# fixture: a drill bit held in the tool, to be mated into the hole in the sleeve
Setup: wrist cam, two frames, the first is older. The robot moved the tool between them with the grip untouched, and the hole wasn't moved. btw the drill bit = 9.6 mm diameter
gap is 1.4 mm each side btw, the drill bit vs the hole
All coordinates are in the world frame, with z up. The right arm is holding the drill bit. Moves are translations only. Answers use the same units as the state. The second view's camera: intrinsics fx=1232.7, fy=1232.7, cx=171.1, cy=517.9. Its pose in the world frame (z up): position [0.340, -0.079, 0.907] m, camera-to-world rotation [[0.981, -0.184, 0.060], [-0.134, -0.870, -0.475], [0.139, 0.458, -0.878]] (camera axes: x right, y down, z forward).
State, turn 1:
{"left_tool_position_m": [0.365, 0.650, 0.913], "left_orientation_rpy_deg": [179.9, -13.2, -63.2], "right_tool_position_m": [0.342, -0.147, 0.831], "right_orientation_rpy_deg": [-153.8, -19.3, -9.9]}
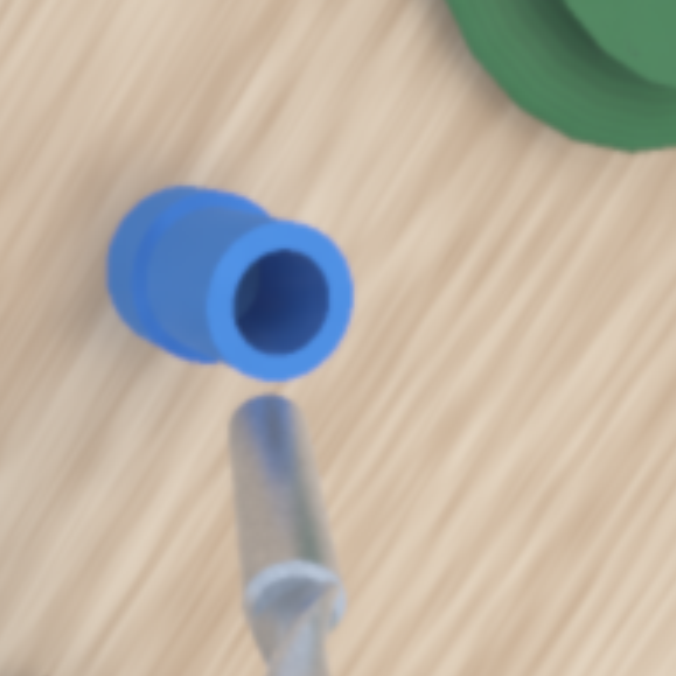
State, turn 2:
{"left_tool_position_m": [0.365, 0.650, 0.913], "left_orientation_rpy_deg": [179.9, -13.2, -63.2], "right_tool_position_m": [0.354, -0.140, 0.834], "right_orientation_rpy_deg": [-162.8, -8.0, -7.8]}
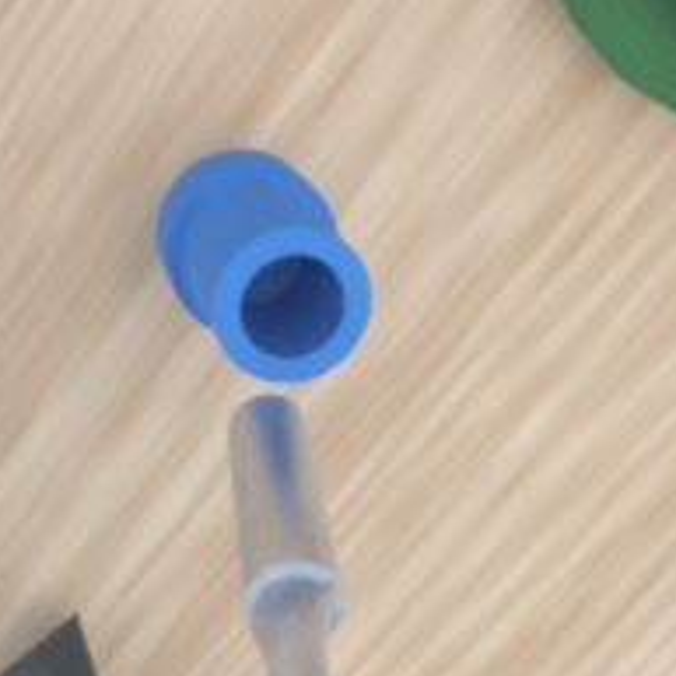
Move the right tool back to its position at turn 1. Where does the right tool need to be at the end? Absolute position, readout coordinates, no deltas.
[0.342, -0.147, 0.831]
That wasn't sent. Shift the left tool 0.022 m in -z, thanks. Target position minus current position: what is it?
[0.000, 0.000, -0.022]
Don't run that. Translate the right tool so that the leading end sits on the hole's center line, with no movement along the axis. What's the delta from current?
[0.005, 0.014, 0.000]
